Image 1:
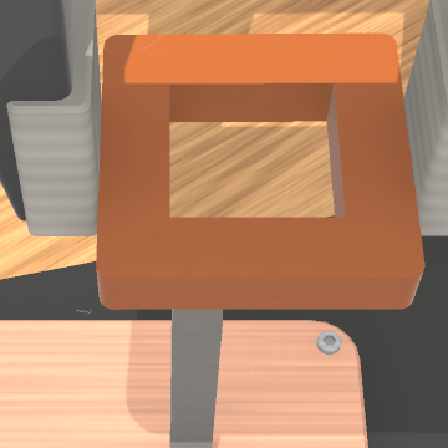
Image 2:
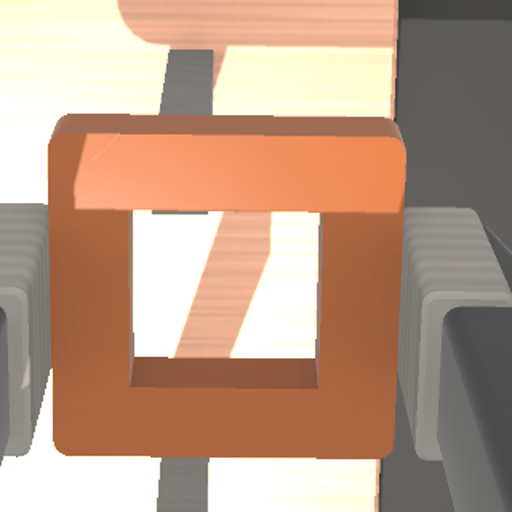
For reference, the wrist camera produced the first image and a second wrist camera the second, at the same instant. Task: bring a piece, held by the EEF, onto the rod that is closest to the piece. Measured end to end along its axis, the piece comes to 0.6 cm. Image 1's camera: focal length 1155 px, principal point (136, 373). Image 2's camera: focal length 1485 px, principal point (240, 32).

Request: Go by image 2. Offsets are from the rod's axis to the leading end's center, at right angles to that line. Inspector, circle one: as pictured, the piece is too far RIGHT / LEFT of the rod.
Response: Right
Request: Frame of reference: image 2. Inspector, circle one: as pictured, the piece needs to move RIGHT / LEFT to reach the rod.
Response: Left
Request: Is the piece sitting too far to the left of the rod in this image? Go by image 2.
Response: No
